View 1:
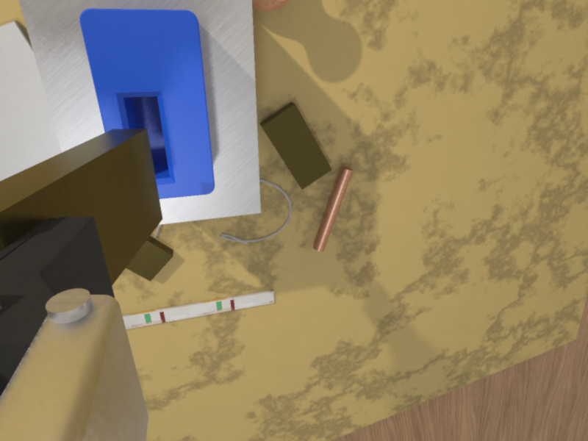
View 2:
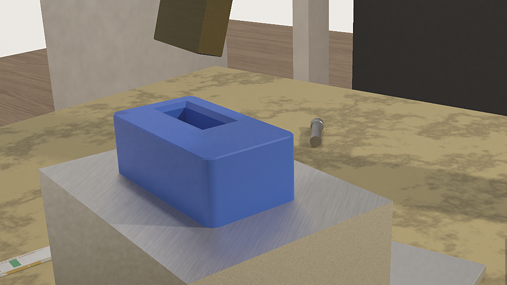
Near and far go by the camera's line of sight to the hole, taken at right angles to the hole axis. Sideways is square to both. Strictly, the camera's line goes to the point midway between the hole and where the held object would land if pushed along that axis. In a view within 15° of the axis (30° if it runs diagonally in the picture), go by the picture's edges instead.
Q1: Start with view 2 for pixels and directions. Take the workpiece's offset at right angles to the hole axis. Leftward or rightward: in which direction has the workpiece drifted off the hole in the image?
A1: Leftward
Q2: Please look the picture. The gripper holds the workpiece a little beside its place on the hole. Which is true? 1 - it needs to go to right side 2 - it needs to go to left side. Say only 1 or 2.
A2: 1
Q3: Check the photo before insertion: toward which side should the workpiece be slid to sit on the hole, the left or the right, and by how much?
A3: The right, 1 mm
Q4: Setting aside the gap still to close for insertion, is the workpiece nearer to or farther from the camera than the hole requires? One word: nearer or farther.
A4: farther
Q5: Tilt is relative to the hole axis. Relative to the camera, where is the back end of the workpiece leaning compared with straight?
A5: Away from the camera
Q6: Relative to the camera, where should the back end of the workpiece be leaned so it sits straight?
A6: Toward the camera
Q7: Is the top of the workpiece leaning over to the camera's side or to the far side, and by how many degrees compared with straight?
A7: To the far side, 7 degrees.
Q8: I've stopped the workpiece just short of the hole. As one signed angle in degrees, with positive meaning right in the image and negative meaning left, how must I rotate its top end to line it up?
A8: -14°
